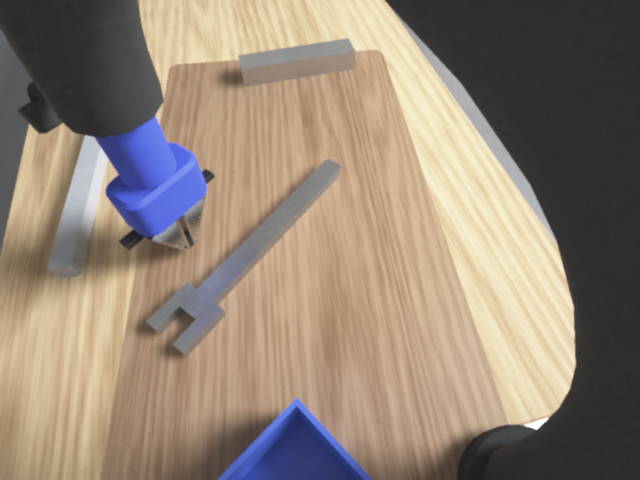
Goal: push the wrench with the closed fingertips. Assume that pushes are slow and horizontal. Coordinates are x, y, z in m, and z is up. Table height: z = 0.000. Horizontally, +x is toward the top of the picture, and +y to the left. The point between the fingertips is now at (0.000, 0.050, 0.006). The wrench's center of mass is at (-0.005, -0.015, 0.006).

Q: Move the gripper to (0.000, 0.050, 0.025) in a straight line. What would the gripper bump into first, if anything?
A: Nothing
